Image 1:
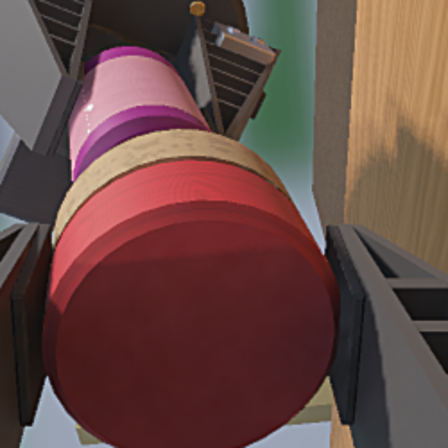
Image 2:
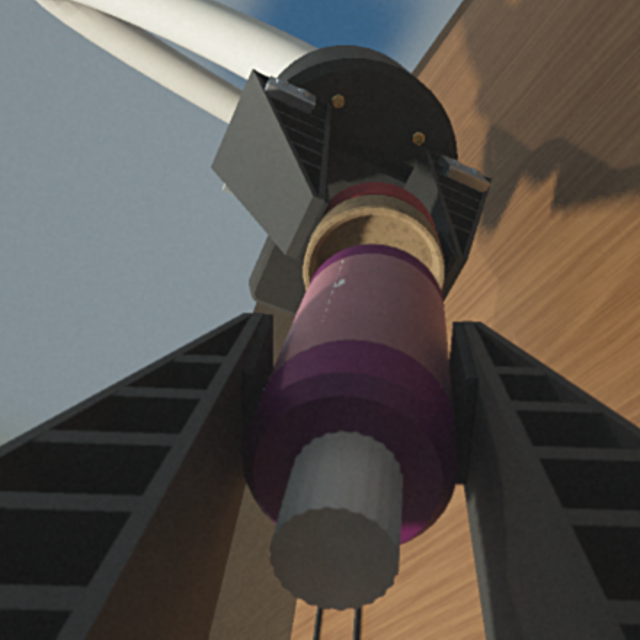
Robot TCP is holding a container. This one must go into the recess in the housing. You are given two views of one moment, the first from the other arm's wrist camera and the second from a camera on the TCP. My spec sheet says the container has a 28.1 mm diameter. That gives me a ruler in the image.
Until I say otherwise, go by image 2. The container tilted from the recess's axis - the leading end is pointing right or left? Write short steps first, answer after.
Leading end at (375, 304)
50 mm back along its center line: (346, 483)
If it were straight, that would be at (374, 486)
The difference has a component of 28.0 px left
At about 8.0 px/mm, that's 28.0 / 8.0 = 3.5 mm
Its tail end leans asin(3.5 / 50) = 4° that way, so its leading end points right
So: right

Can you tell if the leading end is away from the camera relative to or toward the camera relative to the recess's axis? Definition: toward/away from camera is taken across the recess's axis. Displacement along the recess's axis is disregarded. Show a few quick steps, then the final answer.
Leading end at (375, 304), recess at (374, 273)
Gap along the axis ≈ 24.2 mm
Pushed straight in, it lands at (375, 259)
Its miss has a component of 14.4 px toward the camera
Scale that way ≈ 3.77 px/mm
Offset = 14.4 / 3.77 = 3.8 mm
So: toward
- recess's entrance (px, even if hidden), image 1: (176, 242)
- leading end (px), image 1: (155, 193)
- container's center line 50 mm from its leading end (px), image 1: (126, 99)
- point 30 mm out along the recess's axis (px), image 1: (160, 161)
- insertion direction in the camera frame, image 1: [0.14, 0.29, -0.95]
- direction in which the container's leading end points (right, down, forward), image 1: [0.21, 0.31, -0.93]
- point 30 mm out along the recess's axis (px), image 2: (373, 335)
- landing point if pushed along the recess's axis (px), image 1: (167, 264)

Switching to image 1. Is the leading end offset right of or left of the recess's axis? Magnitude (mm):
left, 1.9 mm

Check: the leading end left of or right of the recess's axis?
left
